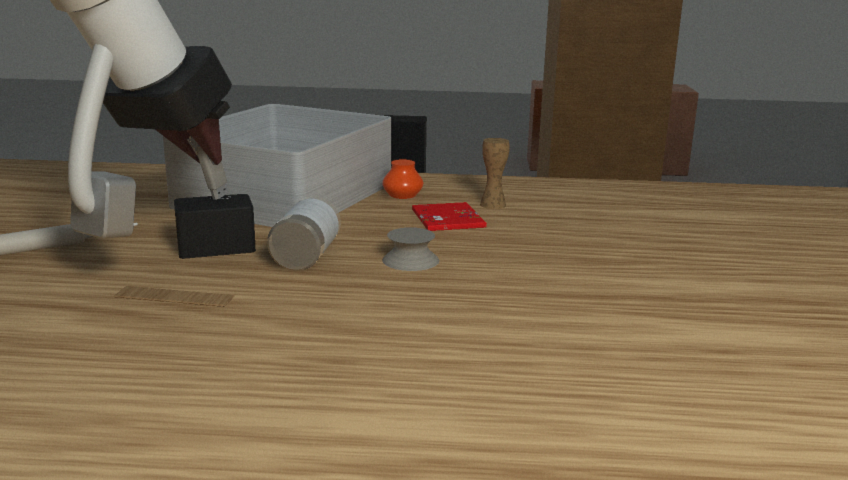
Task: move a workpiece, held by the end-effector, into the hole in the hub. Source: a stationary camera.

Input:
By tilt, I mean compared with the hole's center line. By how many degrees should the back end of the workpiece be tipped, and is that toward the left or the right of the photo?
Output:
12°, toward the right.

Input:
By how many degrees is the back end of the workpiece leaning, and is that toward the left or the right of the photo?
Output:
12°, toward the left.

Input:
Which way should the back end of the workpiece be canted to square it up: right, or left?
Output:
It should be canted right.

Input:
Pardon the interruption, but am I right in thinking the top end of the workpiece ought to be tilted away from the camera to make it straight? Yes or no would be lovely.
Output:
Yes

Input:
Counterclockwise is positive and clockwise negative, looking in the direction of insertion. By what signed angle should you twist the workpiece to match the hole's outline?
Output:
-42°

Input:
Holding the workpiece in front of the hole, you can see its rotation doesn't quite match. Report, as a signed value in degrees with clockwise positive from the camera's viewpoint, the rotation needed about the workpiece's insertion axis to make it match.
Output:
+42 degrees

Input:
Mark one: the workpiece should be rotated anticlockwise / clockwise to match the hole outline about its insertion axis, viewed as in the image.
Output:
clockwise
